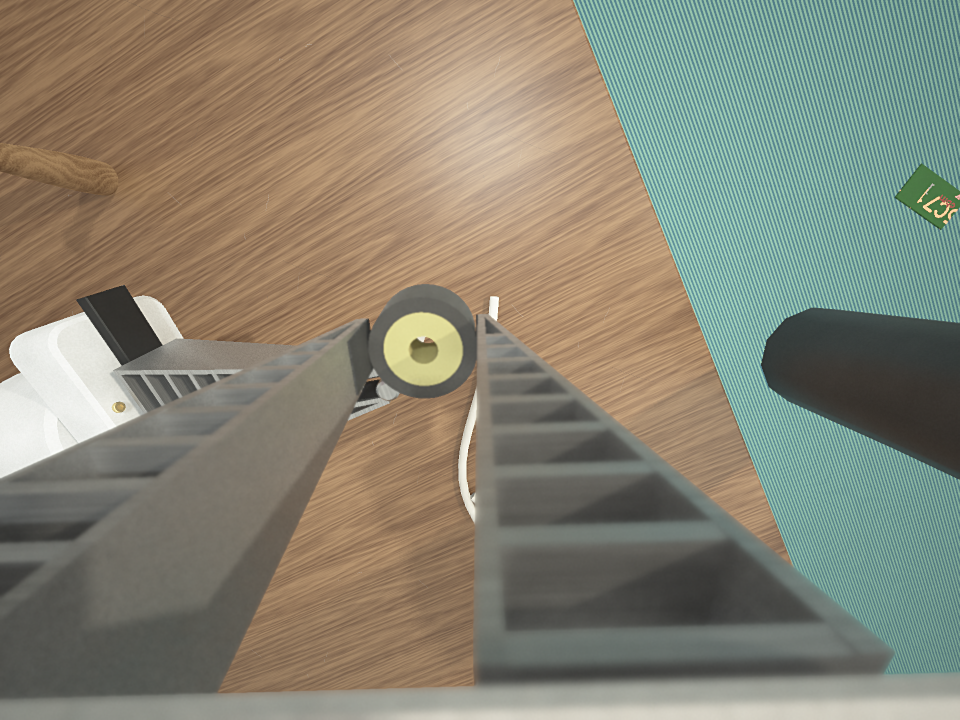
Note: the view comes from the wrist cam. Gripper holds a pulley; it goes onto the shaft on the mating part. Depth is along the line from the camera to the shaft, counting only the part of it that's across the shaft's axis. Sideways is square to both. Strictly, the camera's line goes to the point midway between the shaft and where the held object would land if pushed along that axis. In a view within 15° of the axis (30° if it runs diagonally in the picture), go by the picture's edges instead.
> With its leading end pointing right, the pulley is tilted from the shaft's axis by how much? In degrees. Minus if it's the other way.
-2
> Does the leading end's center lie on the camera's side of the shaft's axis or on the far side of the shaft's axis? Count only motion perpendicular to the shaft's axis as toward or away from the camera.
camera's side
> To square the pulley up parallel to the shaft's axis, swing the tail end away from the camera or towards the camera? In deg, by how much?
away, 3°
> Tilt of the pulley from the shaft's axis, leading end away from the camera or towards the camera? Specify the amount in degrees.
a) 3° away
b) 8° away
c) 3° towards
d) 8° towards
a
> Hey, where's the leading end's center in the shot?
[427, 330]
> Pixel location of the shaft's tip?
[387, 392]
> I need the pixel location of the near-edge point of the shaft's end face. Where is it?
[389, 384]
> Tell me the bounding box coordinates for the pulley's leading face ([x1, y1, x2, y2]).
[379, 283, 475, 374]
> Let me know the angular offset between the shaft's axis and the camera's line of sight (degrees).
32°
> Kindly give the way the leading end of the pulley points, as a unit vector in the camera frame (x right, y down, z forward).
[-0.05, -0.39, 0.92]
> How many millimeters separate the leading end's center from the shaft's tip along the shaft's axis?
1.5 mm
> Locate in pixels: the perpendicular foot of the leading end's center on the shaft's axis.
[386, 394]
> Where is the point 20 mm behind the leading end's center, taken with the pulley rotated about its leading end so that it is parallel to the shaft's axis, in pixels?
[420, 352]
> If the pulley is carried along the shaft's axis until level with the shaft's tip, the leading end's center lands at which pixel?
[428, 329]
